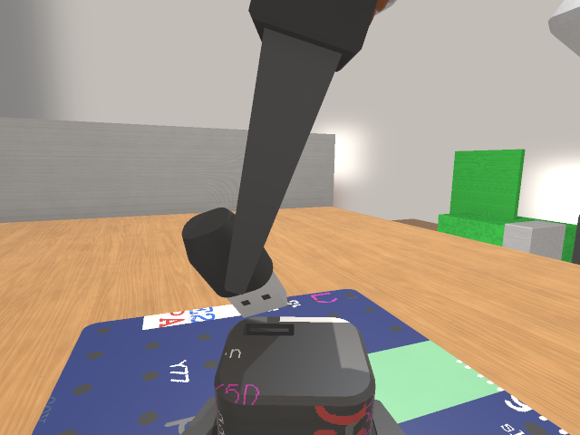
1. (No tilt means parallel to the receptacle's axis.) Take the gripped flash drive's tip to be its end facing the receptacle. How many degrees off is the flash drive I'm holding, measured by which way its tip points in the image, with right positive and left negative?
22°

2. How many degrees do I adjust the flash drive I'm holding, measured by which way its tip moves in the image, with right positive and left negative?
-22°

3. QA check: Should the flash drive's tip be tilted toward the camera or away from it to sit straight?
The tip should be tilted 23° toward the camera.

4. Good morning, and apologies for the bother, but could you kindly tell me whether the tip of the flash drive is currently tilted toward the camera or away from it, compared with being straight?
Away

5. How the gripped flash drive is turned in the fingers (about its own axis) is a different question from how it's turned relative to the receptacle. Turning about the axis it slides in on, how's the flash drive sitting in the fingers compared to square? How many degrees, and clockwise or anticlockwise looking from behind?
5 degrees clockwise

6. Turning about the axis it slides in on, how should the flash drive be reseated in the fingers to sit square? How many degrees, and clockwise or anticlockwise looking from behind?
5 degrees anticlockwise

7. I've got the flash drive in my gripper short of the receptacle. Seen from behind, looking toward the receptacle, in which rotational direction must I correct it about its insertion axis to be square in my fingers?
Counter-clockwise

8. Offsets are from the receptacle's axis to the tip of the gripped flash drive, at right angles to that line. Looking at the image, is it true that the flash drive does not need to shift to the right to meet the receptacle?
No

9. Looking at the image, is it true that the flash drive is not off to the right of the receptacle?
Yes

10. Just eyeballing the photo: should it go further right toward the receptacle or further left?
It should go further right.

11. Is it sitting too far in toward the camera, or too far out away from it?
Too far out away from it

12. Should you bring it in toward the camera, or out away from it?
In toward the camera
